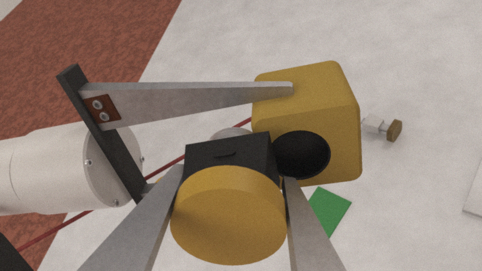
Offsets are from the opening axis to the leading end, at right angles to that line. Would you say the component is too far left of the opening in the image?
Yes

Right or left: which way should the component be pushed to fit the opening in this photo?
It should be pushed to the right.

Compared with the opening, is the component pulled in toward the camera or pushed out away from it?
Pulled in
